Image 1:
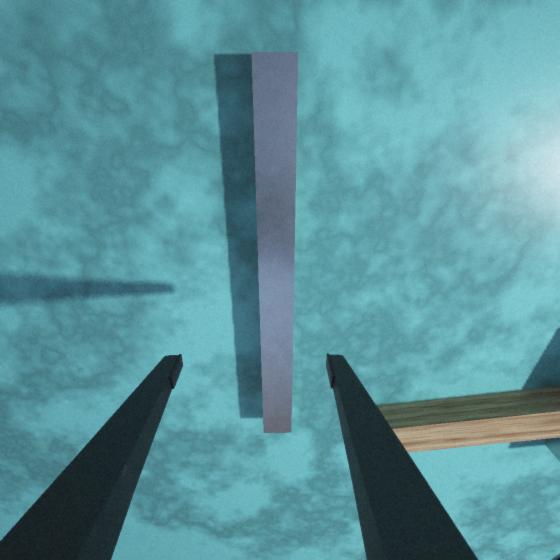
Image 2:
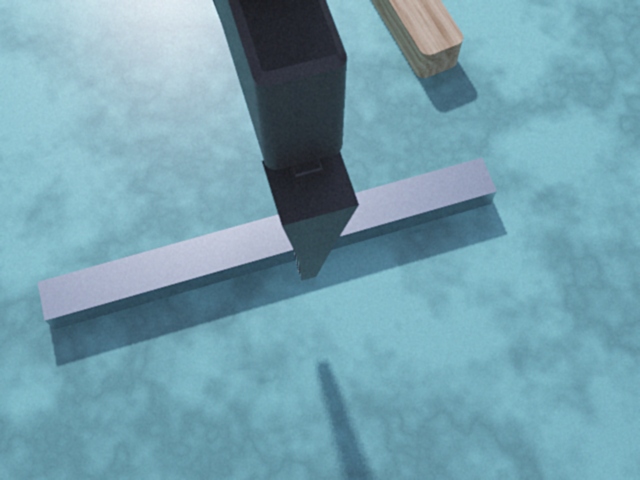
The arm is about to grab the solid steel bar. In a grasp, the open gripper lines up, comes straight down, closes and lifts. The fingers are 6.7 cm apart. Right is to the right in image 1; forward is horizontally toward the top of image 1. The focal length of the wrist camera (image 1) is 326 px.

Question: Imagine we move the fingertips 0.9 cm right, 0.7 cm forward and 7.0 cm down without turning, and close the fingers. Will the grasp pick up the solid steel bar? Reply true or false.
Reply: true
